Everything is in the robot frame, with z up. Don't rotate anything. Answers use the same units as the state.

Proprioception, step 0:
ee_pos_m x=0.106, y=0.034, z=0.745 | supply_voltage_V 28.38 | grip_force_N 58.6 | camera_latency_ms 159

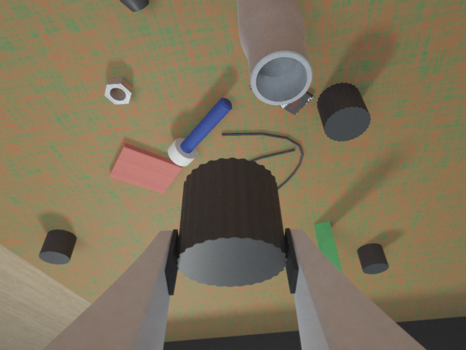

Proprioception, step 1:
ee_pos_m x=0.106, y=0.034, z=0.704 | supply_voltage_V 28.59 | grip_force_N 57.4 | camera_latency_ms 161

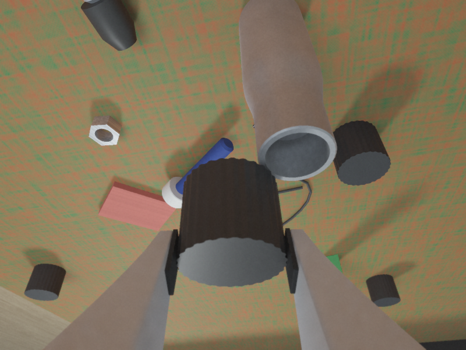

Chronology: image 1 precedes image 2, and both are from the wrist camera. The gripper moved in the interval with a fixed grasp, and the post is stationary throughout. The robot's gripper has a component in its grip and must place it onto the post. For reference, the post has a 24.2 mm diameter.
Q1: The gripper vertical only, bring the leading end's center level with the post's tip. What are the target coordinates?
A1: x=0.106, y=0.034, z=0.703
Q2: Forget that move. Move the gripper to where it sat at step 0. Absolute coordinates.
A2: x=0.106, y=0.034, z=0.745
